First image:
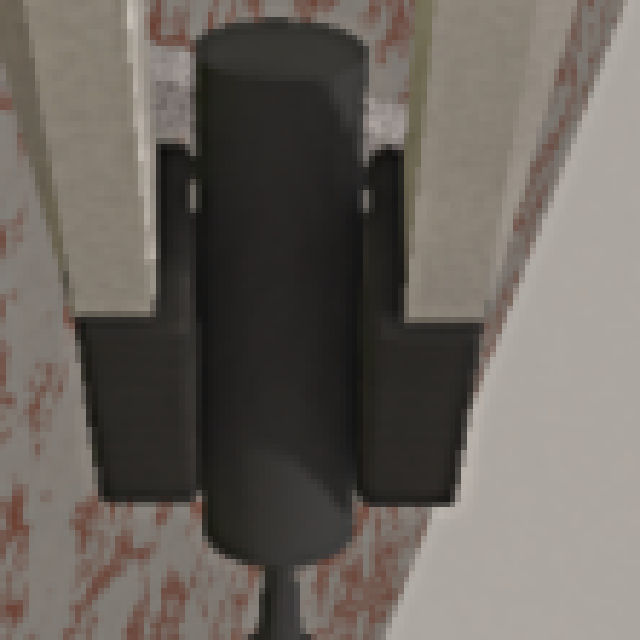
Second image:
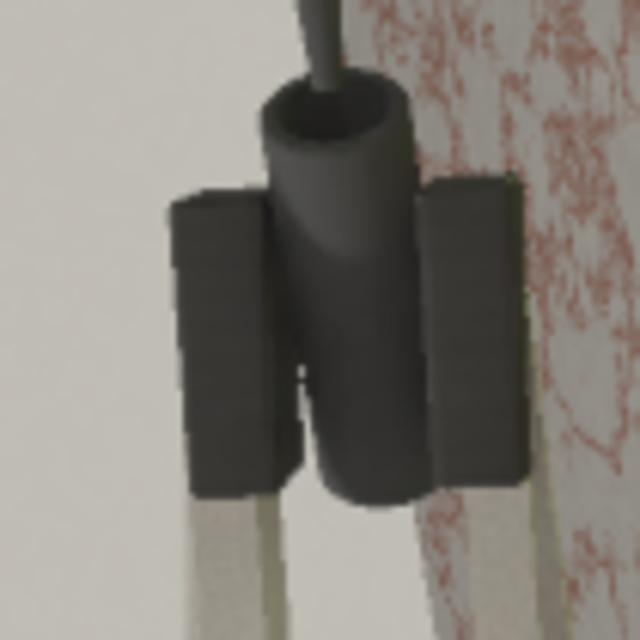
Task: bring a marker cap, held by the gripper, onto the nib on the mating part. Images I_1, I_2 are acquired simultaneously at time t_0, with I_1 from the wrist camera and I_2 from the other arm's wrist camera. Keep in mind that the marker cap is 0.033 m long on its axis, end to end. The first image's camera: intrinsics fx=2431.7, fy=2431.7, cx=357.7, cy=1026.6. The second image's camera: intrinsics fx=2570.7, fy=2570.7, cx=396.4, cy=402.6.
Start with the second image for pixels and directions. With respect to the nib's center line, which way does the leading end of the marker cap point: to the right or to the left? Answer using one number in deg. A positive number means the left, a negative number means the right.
1
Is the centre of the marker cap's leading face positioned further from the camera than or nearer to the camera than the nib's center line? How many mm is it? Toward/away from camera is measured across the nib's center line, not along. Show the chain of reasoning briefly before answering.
The second image: leading end at [334, 108], nib at [328, 85]
The first image: leading end at [278, 532], nib at [280, 554]
Let g be the gap along the axis, d the offset away from the second image's camera, and s the offset to the right in the second image
s ≈ 0.2 mm
In the second image it looks 1.6 mm out along the axis: 0.92 g - 0.39 d = 1.6
In the first image it looks 1.5 mm out along the axis: 0.76 g + 0.64 d + 0.09 s = 1.5
Solving: g = 1.8 mm, d = 0.2 mm
Answer: further, 0.2 mm
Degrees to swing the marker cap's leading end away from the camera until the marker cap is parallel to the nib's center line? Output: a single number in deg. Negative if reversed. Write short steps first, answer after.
Leading end at [334, 108]
30 mm back along its center line: [382, 432]
If it were straight, that would be at [377, 473]
The difference has a component of 35.7 px further from the camera
At about 6.86 px/mm, that's 35.7 / 6.86 = 5.2 mm
Its tail end leans asin(5.2 / 30) = 10° that way, so its leading end points nearer to the camera
Answer: 10
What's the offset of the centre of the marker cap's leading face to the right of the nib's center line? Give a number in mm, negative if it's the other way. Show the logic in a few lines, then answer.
Leading end at [334, 108], nib at [328, 85]
Gap along the axis ≈ 1.8 mm
Pushed straight on, it lands at [331, 84]
Its miss has a component of 2.8 px to the right
Scale that way ≈ 14.53 px/mm
Offset = 2.8 / 14.53 = 0.2 mm
Answer: 0.2
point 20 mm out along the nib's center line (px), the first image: [281, 309]
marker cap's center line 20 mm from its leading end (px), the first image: [279, 255]
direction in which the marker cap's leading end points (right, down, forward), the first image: [-0.03, 0.75, 0.66]
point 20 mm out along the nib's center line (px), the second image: [359, 338]
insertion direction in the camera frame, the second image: [-0.10, -0.86, -0.50]
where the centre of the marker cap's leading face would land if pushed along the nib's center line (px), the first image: [277, 552]
